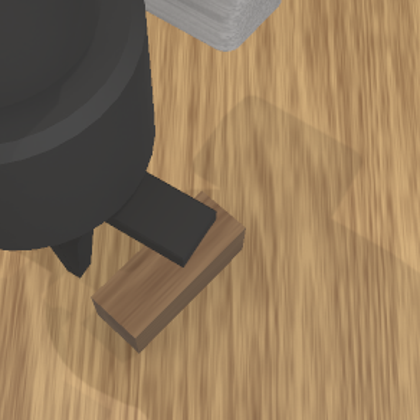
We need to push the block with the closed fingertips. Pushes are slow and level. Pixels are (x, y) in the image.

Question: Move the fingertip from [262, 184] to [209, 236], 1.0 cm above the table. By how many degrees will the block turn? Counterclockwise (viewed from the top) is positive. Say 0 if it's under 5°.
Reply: 0
